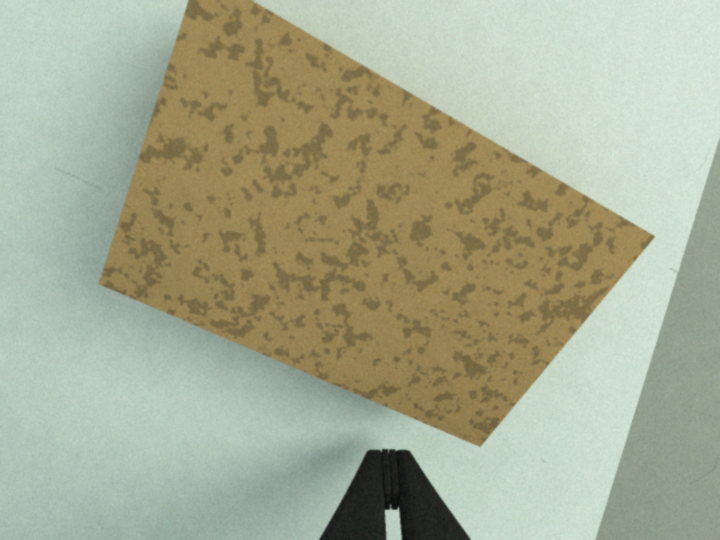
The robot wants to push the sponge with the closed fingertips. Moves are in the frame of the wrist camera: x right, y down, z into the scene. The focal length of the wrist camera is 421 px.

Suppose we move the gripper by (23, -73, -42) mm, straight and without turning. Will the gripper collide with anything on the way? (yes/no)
yes

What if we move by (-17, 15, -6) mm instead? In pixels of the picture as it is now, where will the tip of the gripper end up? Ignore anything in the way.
(329, 516)

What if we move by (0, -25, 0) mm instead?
(388, 374)

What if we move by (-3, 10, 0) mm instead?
(379, 488)

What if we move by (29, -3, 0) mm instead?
(484, 446)

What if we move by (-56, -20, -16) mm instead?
(181, 407)
